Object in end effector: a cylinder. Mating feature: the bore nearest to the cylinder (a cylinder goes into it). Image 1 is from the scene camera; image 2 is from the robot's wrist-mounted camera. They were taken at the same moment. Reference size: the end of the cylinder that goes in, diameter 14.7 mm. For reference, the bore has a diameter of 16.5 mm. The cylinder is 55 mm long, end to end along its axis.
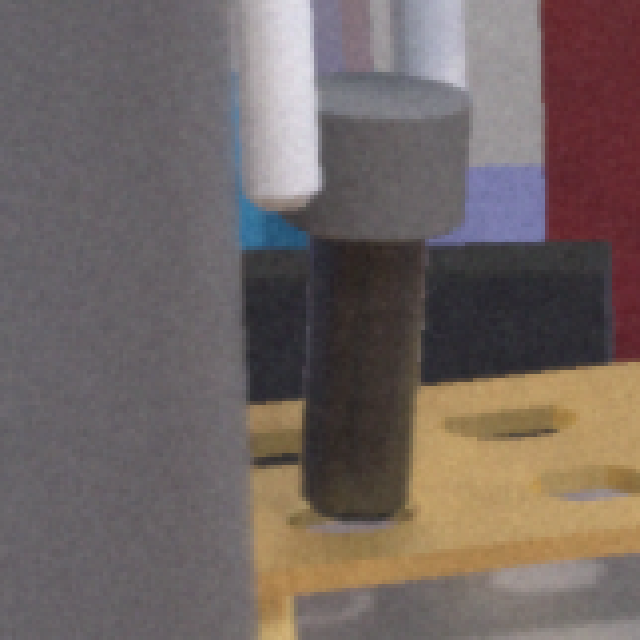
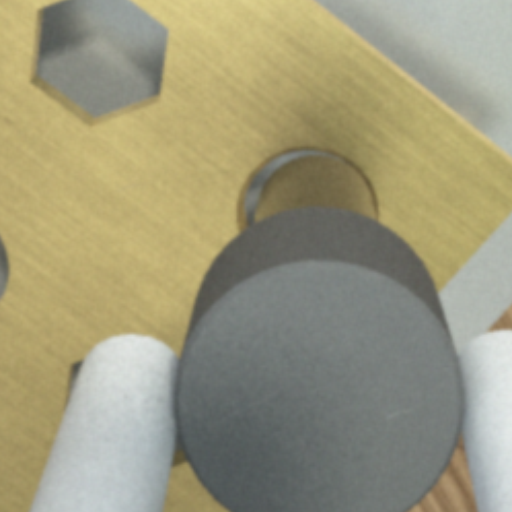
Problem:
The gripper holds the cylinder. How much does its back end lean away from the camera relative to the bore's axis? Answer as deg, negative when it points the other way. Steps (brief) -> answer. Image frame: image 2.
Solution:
Tip at [315, 207]
50 mm back along its center line: [318, 379]
If it were straight, that would be at [316, 447]
The difference has a component of 65.4 px toward the camera
At about 10.58 px/mm, that's 65.4 / 10.58 = 6.2 mm
Its back end leans asin(6.2 / 50) = 7° that way, so its tip points away from the camera
So: -7
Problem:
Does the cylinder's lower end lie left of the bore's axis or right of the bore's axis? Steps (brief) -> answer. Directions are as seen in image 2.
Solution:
Tip at [315, 207], bore at [307, 214]
Gap along the axis ≈ 0.8 mm
Pushed straight in, it lands at [314, 205]
Its miss has a component of 7.5 px right
Scale that way ≈ 7.82 px/mm
Offset = 7.5 / 7.82 = 1.0 mm
So: right
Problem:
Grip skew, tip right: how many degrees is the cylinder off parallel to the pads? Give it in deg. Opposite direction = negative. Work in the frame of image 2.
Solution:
0
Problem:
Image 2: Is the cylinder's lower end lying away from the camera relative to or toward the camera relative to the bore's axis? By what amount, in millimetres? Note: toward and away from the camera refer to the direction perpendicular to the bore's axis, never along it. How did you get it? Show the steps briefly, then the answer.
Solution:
Image 2: tip at [315, 207], bore at [307, 214]
Image 1: tip at [354, 509], bore at [351, 512]
Let g be the gap along the axis, d the offset away from image 2's camera, and s the offset to the right in image 2
s ≈ 1.0 mm
In image 2 it looks -0.8 mm out along the axis: 0.4 g + 0.91 d - 0.01 s = -0.8
In image 1 it looks 0.4 mm out along the axis: 0.96 g + 0.16 d - 0.22 s = 0.4
Solving: g = 0.9 mm, d = -1.2 mm
So: toward, 1.2 mm
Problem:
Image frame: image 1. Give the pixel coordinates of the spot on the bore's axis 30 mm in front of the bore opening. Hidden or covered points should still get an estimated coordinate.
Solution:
[340, 286]
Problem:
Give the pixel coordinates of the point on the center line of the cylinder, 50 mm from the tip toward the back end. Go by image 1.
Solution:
[375, 130]
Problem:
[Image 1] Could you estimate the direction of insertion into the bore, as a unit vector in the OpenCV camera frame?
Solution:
[0.06, 0.93, 0.35]
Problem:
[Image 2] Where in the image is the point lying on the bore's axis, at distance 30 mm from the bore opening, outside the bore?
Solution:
[306, 335]
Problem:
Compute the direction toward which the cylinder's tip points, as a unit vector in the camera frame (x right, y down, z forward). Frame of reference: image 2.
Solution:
[-0.01, -0.10, 1.00]
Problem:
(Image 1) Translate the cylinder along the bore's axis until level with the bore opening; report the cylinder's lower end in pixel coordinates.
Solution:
[354, 515]
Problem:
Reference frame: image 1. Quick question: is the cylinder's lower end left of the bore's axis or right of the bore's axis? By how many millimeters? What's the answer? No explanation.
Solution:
right, 0.4 mm
